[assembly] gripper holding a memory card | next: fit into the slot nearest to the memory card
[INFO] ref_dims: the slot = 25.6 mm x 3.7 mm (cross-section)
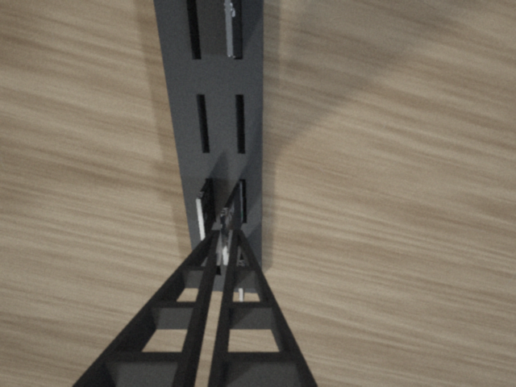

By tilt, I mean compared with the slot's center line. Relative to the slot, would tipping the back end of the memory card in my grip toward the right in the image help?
Yes
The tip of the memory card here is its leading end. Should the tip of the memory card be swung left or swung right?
It should be swung left.
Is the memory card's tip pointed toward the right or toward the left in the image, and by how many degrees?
Toward the right, 4°
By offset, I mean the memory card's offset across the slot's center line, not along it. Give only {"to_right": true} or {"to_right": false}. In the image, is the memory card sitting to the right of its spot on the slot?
{"to_right": false}
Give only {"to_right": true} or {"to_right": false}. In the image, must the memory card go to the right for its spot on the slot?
{"to_right": true}
